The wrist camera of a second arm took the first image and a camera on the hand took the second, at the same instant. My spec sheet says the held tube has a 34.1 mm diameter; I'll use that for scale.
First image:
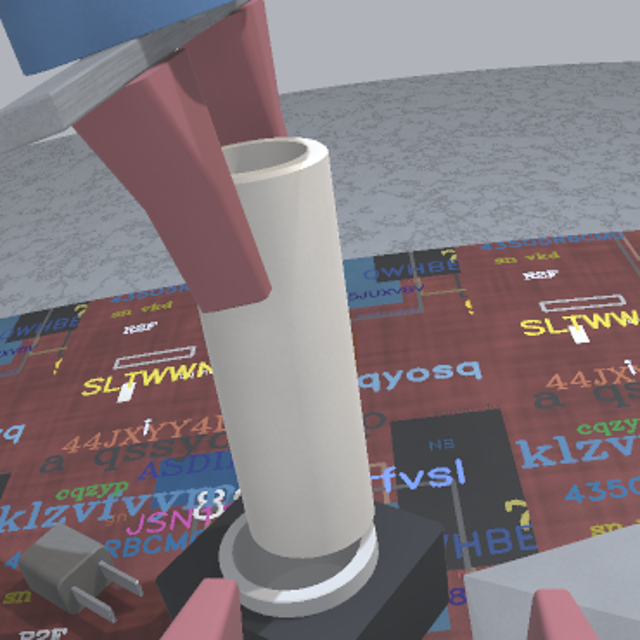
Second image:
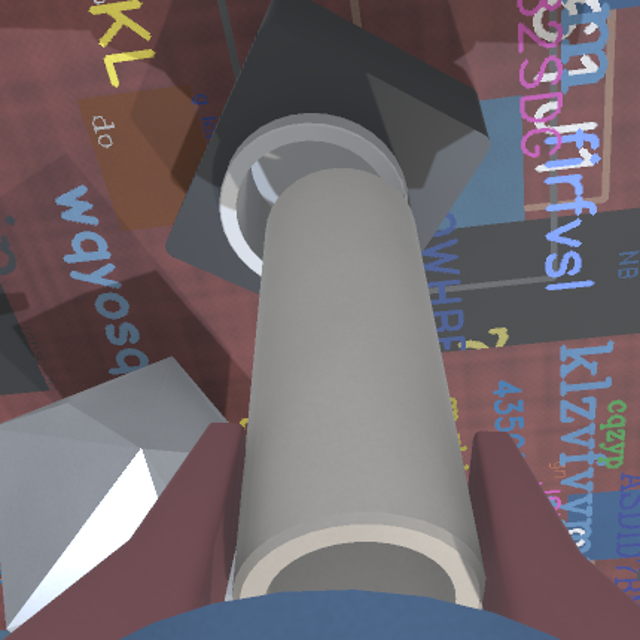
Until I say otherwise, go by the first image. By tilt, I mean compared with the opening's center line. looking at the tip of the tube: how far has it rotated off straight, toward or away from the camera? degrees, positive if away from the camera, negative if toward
-3°

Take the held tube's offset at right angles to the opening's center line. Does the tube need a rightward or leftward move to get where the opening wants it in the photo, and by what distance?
Leftward, 5.7 mm

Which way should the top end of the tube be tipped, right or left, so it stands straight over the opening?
It should be tipped left.

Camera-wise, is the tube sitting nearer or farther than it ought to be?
farther

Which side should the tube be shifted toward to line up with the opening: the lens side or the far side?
the lens side
